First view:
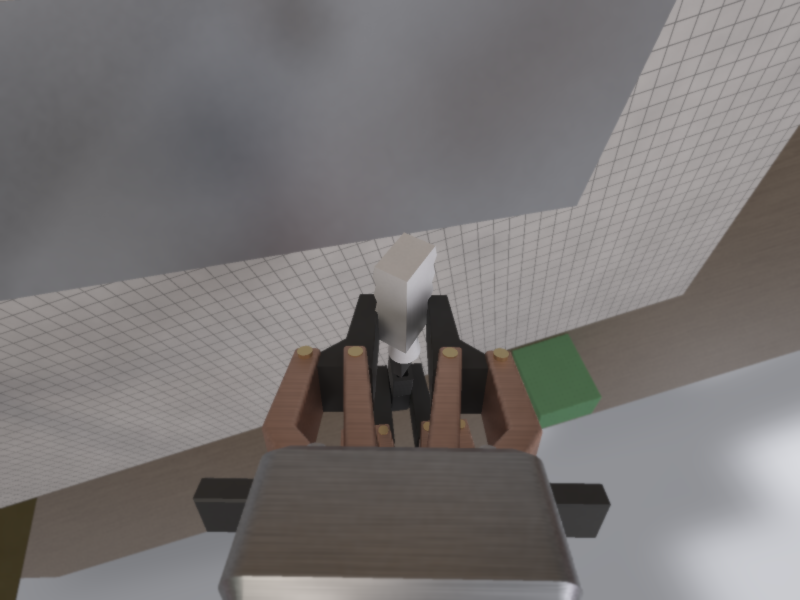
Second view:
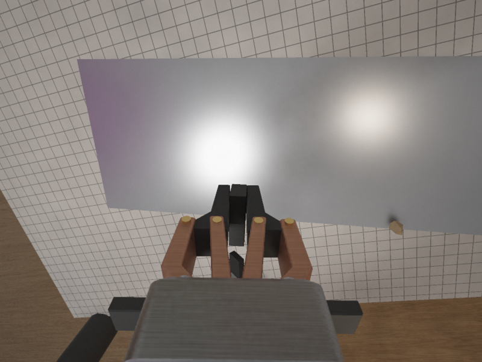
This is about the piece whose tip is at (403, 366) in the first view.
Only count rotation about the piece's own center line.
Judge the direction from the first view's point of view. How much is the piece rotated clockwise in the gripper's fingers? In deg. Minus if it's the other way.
+31
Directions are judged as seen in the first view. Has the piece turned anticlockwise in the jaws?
No
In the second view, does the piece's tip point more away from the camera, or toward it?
Toward
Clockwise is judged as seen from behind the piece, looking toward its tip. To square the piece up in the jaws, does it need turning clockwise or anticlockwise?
Anticlockwise
